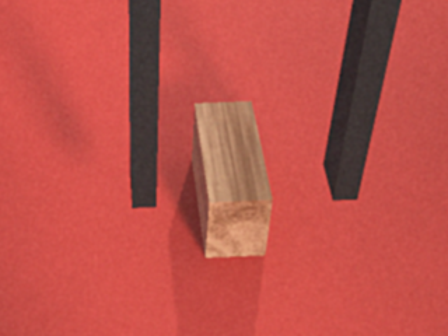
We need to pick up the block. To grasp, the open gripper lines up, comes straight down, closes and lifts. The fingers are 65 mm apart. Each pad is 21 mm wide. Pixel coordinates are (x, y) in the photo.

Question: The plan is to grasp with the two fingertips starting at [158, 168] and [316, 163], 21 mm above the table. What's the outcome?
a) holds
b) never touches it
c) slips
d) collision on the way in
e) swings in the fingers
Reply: a
